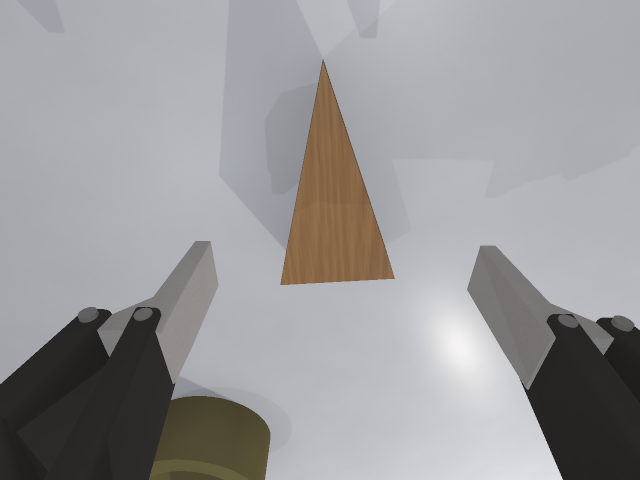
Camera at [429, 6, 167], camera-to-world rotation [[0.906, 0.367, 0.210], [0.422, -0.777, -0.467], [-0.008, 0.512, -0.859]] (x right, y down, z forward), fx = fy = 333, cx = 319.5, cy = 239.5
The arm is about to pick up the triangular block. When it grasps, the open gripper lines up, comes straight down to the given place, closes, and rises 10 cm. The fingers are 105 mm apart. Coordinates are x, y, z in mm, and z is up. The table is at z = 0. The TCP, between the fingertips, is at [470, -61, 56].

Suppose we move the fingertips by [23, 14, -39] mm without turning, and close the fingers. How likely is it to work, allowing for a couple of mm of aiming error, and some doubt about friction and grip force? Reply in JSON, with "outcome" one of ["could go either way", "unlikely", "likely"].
{"outcome": "could go either way"}

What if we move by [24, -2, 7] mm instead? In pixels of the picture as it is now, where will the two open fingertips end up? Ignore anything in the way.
[267, 298] and [525, 303]

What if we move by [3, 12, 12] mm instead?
[223, 261] and [514, 265]
